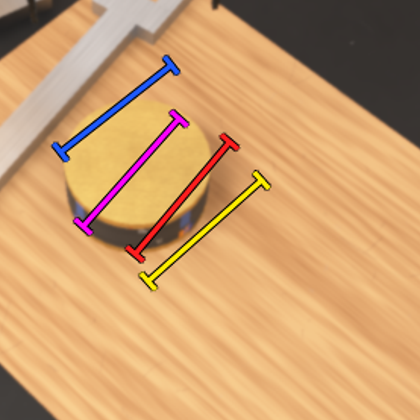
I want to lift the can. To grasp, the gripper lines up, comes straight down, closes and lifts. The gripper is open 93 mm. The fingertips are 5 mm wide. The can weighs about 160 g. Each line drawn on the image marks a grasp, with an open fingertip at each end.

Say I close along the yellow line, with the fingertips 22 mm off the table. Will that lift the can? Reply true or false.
false
